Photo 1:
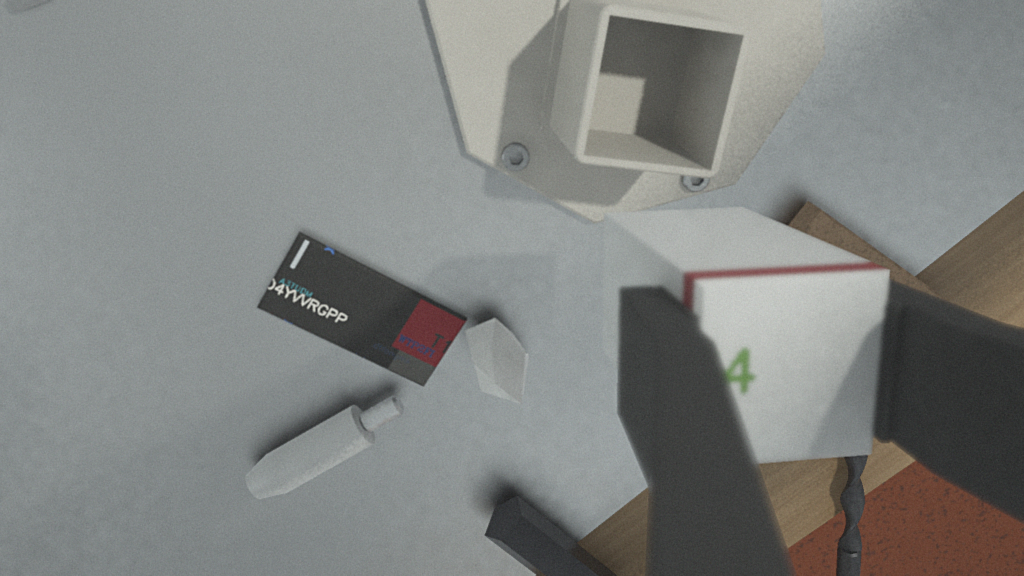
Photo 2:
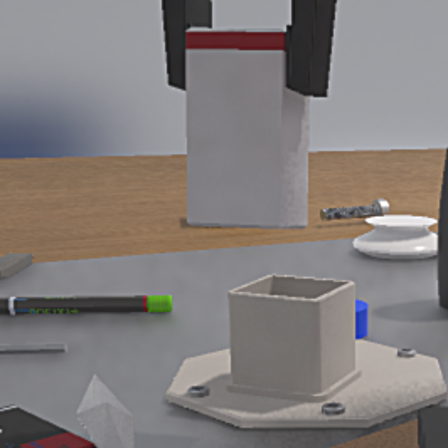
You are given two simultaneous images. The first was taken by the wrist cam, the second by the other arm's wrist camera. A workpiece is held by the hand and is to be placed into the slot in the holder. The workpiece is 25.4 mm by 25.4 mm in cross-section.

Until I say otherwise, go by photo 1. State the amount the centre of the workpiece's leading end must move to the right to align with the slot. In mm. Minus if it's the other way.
3.2

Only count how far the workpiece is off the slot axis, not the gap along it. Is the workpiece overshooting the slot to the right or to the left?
left

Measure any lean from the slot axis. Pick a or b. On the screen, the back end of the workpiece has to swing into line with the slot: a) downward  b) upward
a

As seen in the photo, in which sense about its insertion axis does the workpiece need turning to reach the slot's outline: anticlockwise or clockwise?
clockwise

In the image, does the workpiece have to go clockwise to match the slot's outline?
Yes.

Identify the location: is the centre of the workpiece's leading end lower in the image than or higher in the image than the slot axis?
Lower

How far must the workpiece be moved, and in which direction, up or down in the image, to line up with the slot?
28.9 mm up
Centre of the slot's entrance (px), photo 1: x=662, y=96
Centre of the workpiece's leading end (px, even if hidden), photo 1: x=670, y=277
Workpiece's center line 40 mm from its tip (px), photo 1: x=759, y=348
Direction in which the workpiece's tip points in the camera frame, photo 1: [-0.13, -0.26, 0.96]
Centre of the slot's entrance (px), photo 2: x=292, y=286
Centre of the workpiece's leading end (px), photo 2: x=249, y=227
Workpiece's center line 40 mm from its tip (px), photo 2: x=250, y=75
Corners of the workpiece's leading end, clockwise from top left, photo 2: x=191, y=225, x=223, y=225, x=303, y=229, x=277, y=229
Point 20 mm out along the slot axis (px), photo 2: x=291, y=221
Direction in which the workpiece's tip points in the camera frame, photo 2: [-0.04, 0.98, 0.18]
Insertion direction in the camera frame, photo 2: [-0.02, 0.95, 0.32]
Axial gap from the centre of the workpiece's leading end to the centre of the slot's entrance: 22.3 mm
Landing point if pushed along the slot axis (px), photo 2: x=252, y=306
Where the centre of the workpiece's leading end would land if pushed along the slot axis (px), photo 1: x=638, y=237
